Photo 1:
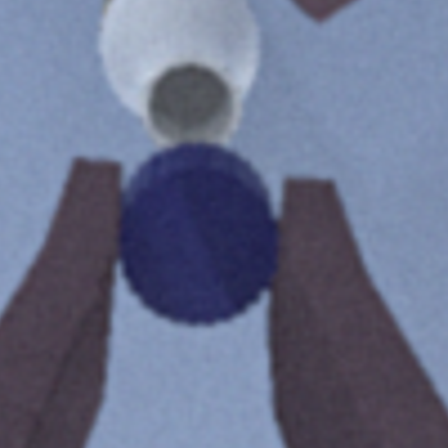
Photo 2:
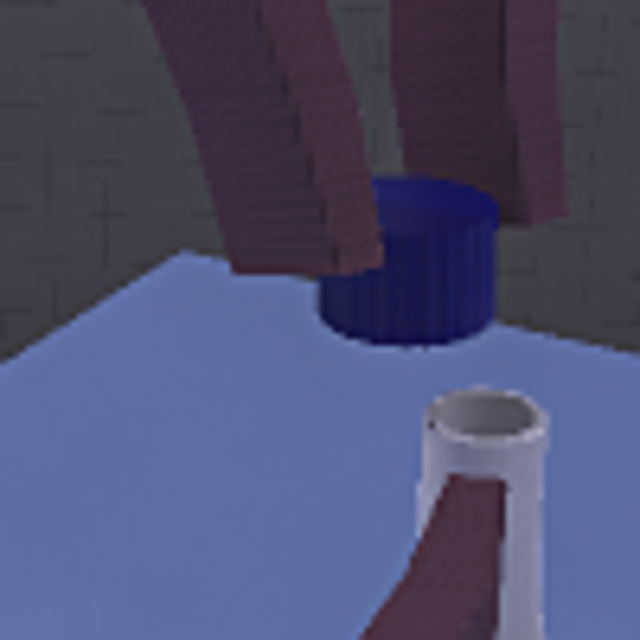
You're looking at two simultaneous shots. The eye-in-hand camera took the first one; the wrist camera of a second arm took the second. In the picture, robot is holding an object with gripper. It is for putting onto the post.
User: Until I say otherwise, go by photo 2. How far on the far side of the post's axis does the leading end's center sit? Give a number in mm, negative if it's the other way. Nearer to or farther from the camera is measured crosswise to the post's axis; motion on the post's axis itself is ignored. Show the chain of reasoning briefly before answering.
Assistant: Leading end at (405, 313), post at (485, 414)
Gap along the axis ≈ 6.8 mm
Pushed straight on, it lands at (403, 376)
Its miss has a component of 34.5 px farther from the camera
Scale that way ≈ 4.51 px/mm
Offset = 34.5 / 4.51 = 7.6 mm
Answer: 7.6
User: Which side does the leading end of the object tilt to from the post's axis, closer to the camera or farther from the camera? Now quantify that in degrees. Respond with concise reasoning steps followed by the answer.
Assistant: If it were straight, the object would be seen about 66° from end-on
It's seen about 68° from end-on
Its rear end leans 68 - 66 = 2° farther from the camera, so its leading end points closer to the camera
Answer: Closer, 2 degrees
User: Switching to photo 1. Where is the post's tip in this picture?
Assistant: (190, 105)
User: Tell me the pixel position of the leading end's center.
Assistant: (195, 216)
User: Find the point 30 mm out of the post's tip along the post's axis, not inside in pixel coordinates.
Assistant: (200, 161)
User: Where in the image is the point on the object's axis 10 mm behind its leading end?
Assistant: (197, 243)
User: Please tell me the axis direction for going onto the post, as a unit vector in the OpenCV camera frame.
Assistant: [0.02, -0.04, 1.00]
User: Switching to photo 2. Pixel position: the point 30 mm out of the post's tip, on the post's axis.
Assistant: (501, 118)
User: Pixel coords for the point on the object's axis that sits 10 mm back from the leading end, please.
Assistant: (408, 217)
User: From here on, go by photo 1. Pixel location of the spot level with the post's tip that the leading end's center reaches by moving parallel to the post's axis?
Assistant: (193, 202)
